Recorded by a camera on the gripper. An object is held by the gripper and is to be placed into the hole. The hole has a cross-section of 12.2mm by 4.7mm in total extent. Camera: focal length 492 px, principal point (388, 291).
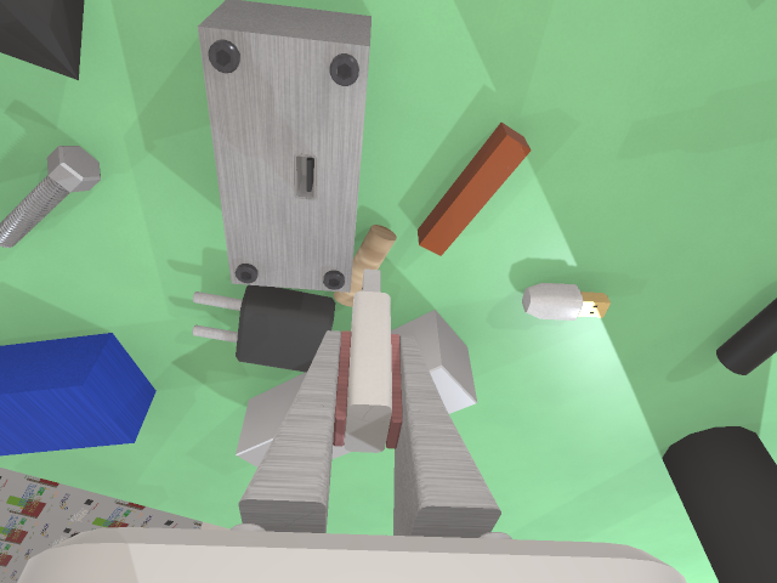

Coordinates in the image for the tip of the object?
(370, 285)
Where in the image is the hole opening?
(305, 177)
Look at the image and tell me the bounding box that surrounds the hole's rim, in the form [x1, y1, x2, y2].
[296, 155, 314, 197]
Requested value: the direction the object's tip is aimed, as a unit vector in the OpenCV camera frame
[-0.01, -0.67, 0.74]
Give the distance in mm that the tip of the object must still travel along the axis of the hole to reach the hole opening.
18 mm
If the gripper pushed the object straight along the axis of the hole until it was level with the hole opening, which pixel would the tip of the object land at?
(371, 246)
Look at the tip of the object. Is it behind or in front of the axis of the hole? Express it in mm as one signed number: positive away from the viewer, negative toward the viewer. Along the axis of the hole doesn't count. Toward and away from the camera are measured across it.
20
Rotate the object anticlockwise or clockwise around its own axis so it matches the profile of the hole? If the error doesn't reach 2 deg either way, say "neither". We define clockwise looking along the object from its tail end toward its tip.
neither
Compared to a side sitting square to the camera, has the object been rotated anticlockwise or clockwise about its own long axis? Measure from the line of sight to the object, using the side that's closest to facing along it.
Clockwise
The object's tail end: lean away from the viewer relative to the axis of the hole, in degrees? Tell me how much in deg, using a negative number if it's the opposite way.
1
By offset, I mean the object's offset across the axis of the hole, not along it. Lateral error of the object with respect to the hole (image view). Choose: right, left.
Right
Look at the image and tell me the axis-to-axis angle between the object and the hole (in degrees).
1
